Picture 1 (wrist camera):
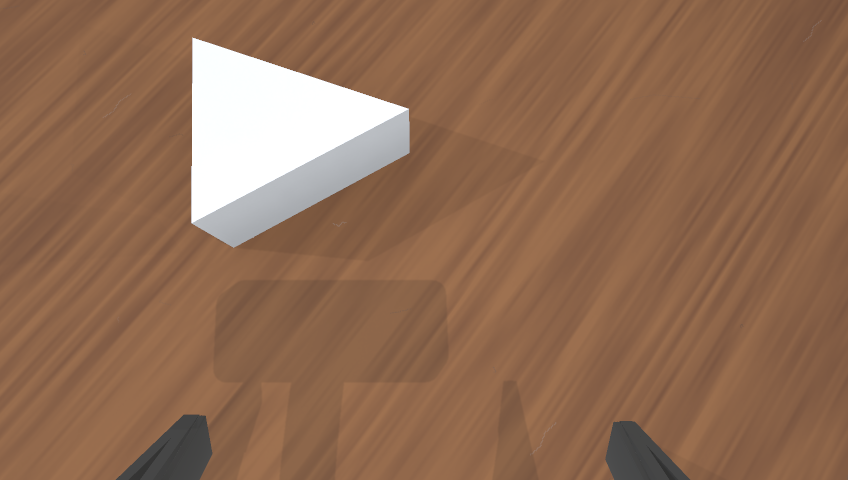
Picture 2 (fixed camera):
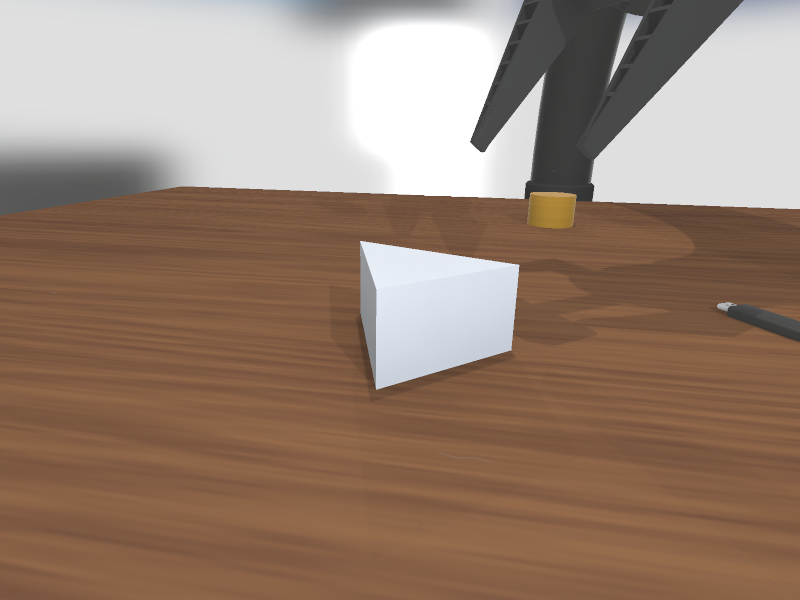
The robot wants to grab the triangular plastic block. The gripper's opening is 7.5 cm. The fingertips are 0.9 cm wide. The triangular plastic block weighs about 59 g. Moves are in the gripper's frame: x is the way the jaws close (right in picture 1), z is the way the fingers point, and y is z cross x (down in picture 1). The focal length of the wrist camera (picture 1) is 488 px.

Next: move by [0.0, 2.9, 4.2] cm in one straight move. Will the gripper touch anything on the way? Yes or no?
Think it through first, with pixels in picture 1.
Path of the gripper's tip: [410, 437] to [411, 407]
Height above the table: 7.2 cm to 2.1 cm
Nothing is in the way.
Answer: No
